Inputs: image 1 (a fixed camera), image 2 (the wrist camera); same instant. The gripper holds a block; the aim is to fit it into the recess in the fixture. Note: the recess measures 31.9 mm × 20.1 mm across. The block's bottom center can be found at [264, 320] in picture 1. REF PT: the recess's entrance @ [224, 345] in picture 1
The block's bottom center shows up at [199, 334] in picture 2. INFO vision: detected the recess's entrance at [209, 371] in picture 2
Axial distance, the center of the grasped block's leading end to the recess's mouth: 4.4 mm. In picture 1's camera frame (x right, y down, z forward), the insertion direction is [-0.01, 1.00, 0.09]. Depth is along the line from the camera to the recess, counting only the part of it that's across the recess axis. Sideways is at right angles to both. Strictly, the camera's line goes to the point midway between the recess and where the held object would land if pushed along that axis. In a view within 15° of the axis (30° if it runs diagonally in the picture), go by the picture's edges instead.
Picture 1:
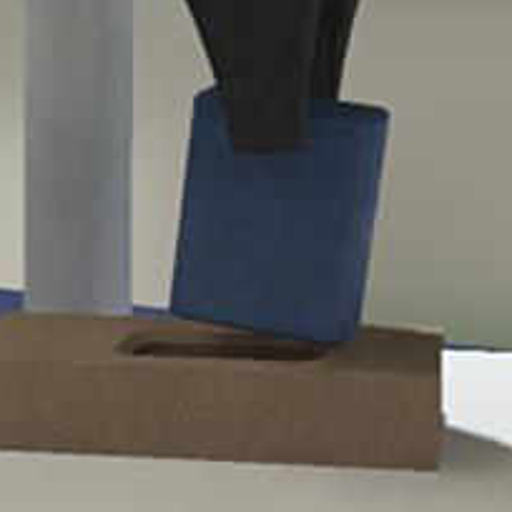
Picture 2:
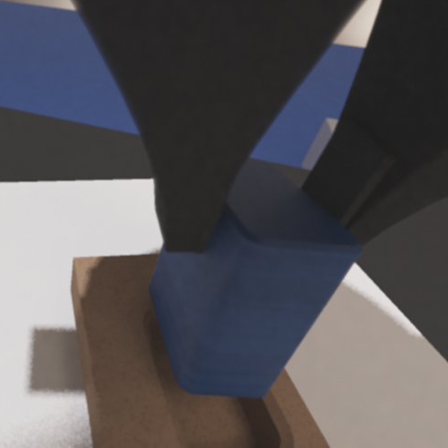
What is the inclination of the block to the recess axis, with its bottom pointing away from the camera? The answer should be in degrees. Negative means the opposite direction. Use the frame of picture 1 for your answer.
5.5
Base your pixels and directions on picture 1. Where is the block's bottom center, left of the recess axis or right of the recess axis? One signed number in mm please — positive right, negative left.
7
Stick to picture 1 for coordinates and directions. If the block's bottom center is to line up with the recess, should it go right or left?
Left
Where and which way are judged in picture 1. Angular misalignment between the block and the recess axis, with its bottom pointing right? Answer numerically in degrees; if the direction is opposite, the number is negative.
-6.6
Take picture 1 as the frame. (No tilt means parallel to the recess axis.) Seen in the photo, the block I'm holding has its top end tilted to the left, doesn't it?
No
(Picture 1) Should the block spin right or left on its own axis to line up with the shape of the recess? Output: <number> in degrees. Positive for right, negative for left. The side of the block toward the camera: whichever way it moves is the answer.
5.5
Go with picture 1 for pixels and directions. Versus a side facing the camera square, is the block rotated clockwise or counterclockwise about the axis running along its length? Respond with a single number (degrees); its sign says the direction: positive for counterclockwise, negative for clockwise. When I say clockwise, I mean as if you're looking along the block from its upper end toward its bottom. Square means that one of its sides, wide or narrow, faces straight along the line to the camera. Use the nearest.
-10.2
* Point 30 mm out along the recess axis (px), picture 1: [226, 168]
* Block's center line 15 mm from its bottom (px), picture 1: [276, 233]
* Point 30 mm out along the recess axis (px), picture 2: [259, 286]
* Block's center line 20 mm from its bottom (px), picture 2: [229, 268]
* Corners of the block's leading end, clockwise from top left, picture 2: [149, 286], [213, 291], [265, 397], [180, 392]
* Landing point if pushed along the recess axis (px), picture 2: [194, 344]
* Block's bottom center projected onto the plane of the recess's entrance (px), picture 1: [264, 345]
